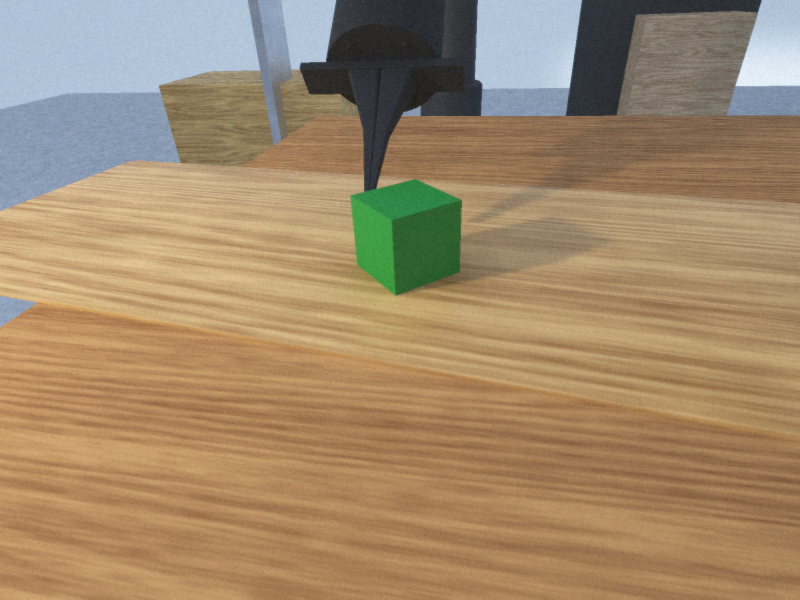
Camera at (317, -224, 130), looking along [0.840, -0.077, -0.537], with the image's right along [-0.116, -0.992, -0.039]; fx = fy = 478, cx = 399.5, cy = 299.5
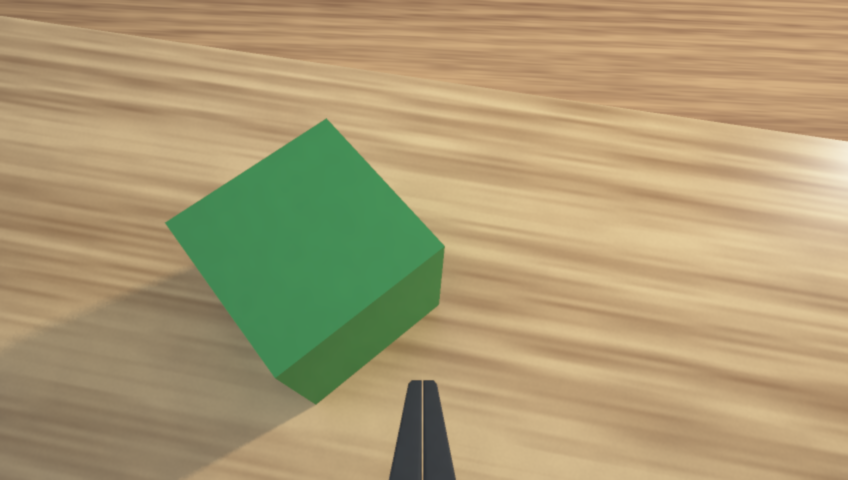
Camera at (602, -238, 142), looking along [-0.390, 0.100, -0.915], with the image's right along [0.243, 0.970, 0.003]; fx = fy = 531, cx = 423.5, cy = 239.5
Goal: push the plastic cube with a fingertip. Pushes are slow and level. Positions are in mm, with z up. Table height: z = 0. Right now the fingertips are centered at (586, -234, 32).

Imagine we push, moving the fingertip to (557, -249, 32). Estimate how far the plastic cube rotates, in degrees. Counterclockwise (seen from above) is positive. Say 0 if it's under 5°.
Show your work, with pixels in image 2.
The push goes from (422, 385) to (326, 268).
In image 2, it goes mostly up.
The center of mass is at (321, 269). Projected to the push's height, it's at (312, 251).
The push's line passes through the center of mass.
Pushing up, through the center of mass, slides it with almost no turn.
Answer: 0

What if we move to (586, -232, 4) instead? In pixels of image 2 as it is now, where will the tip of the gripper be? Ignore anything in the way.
(431, 400)

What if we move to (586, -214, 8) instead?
(499, 380)

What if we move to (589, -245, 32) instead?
(370, 412)

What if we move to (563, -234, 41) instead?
(394, 264)

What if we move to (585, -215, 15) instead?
(498, 370)
